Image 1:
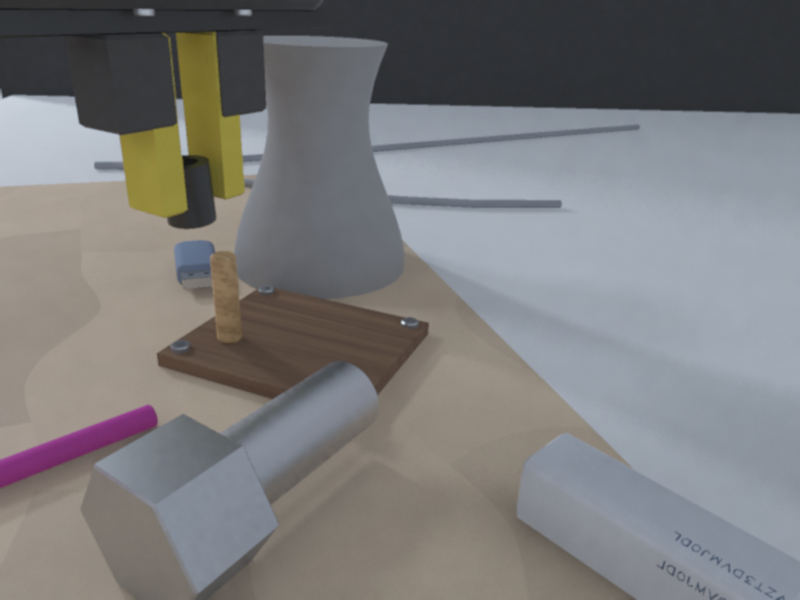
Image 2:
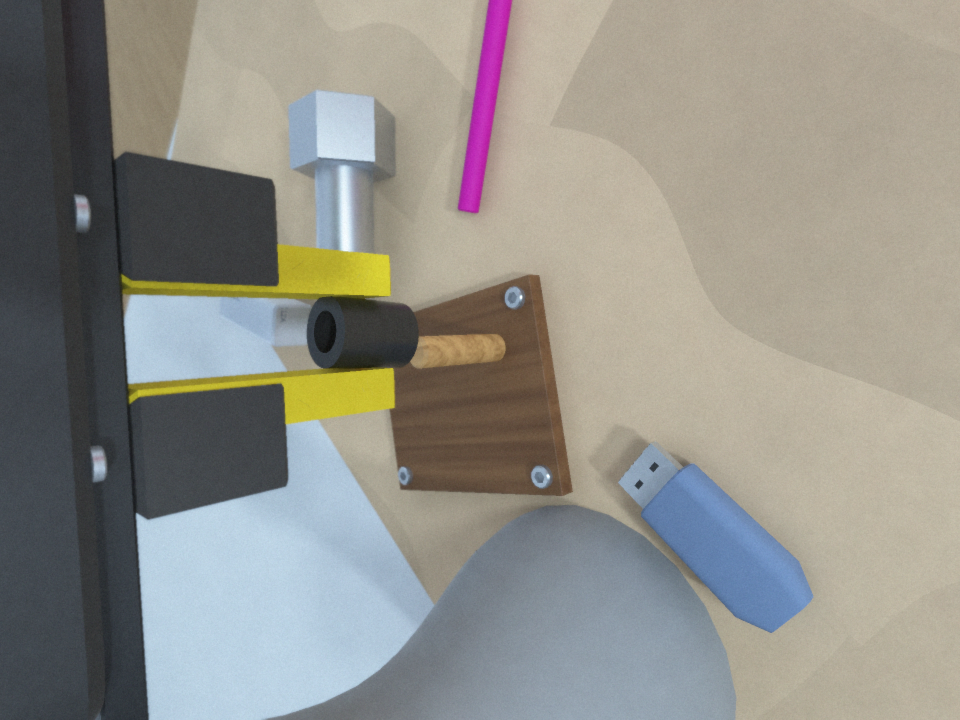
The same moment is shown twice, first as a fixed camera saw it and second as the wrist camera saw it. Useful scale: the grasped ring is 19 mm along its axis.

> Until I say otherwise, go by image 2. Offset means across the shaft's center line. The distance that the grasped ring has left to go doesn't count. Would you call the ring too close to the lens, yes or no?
Yes
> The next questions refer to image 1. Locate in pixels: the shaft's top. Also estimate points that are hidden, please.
(222, 254)
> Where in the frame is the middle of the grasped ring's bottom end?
(192, 220)
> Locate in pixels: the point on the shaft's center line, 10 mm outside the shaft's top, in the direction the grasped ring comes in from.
(220, 224)
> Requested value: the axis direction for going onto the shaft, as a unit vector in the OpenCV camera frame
[-0.04, 0.90, 0.43]
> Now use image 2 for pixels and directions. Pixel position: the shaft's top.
(415, 352)
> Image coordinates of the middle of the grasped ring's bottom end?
(398, 335)
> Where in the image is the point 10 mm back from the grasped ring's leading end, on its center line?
(361, 333)
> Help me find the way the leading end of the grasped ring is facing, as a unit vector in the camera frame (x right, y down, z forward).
[0.69, 0.01, 0.72]
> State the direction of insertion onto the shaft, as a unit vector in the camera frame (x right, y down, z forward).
[0.69, -0.06, 0.72]
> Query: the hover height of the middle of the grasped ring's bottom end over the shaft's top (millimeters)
11.0
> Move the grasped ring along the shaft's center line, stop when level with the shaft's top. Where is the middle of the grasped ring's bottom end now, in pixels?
(434, 334)
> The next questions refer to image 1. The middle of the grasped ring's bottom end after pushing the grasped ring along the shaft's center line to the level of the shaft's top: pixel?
(195, 253)
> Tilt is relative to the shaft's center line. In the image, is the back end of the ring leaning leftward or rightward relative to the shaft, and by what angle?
Leftward, 3°
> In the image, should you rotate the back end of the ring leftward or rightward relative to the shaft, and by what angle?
Rightward, 3°
